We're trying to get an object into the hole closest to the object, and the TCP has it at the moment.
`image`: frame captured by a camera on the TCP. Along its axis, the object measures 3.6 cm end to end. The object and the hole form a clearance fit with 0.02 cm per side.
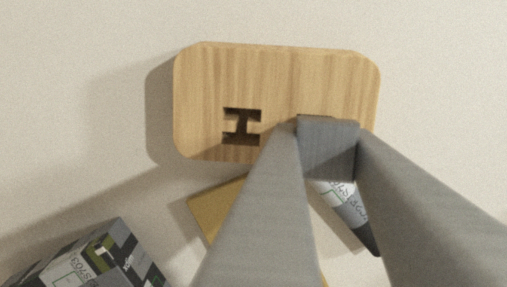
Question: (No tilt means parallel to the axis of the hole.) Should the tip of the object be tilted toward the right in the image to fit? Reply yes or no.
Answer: yes
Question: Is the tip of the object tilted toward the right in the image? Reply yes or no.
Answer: no
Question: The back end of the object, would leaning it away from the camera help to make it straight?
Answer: Yes
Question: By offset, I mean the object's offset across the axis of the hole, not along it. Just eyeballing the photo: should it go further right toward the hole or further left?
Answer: It should go further left.
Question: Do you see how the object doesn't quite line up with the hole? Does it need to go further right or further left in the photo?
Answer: It needs to go further left.
